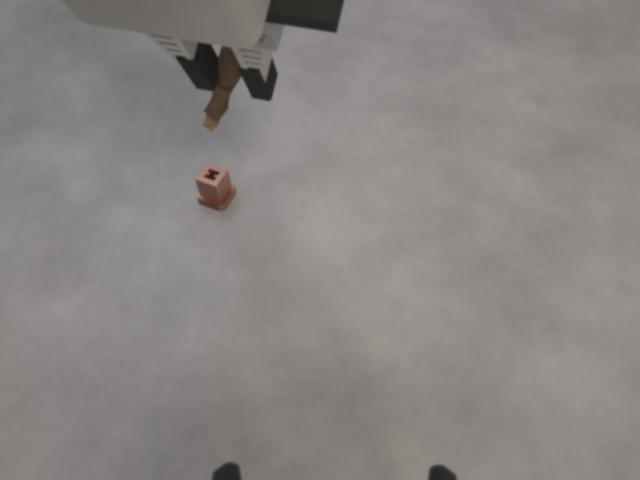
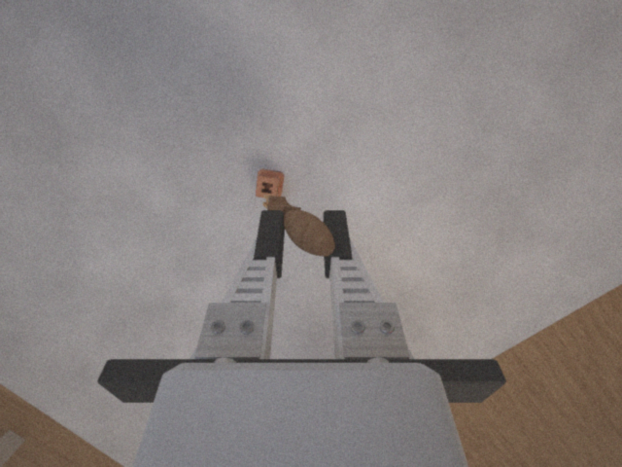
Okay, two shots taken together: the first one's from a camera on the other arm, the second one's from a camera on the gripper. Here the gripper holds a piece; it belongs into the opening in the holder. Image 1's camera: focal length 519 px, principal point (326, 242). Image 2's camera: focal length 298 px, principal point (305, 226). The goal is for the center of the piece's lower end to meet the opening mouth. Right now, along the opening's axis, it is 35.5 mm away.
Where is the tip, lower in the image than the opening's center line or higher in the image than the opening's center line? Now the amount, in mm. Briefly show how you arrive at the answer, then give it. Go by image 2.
Tip at (268, 200), opening at (267, 188)
Gap along the axis ≈ 35.5 mm
Pushed straight in, it lands at (275, 186)
Its miss has a component of 1.6 px toward the top of the picture
Scale that way ≈ 1.57 px/mm
Offset = 1.6 / 1.57 = 1.0 mm
So: 1.0 mm higher
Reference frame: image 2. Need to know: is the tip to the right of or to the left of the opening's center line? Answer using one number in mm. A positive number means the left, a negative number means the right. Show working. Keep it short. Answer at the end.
Tip at (268, 200), opening at (267, 188)
Gap along the axis ≈ 35.5 mm
Pushed straight in, it lands at (275, 186)
Its miss has a component of 8.6 px to the right
Scale that way ≈ 1.58 px/mm
Offset = 8.6 / 1.58 = 5.4 mm
So: -5.4
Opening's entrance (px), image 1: (211, 174)
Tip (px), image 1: (210, 125)
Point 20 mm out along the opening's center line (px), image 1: (204, 148)
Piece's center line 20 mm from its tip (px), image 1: (219, 99)
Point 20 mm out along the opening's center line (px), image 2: (262, 195)
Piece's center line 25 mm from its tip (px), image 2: (284, 213)
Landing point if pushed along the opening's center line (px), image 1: (221, 174)
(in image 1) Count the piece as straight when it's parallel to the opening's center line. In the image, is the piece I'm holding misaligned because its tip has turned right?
No
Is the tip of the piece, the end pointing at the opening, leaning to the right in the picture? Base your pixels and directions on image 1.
No
